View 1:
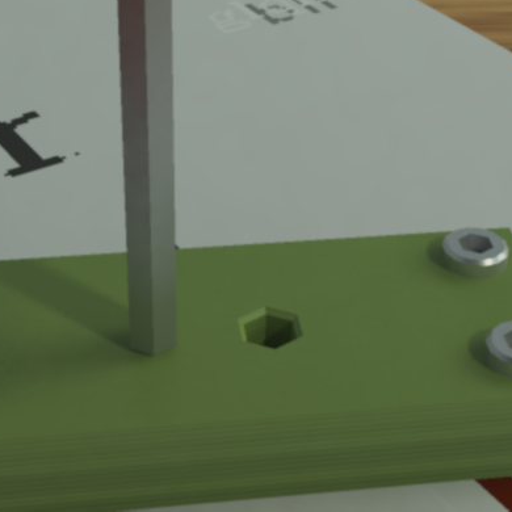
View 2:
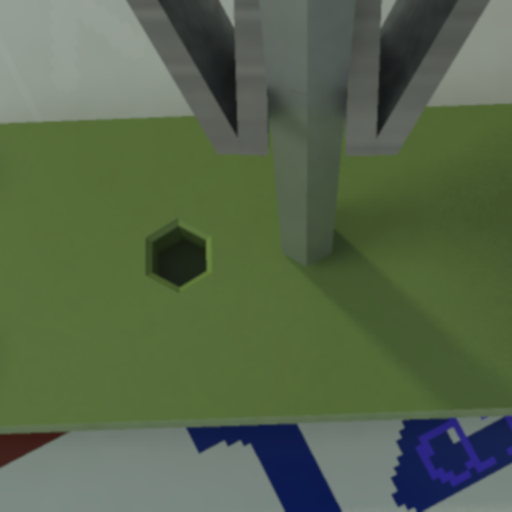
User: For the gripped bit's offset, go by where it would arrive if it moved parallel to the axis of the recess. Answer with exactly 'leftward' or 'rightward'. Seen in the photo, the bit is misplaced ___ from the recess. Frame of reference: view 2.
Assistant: rightward

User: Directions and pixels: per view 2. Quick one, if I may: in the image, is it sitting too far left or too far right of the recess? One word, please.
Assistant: right

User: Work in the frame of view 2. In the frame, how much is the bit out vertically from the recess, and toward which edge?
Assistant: 1.4 mm, toward the top edge

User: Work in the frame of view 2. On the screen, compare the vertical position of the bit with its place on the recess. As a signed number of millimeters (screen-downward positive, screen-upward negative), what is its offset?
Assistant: -1.4 mm

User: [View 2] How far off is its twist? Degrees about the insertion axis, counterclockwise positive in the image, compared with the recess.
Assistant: -3

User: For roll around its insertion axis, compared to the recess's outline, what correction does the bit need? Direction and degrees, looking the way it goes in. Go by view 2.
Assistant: Counterclockwise 3°

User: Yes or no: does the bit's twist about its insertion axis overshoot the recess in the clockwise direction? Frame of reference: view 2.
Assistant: Yes
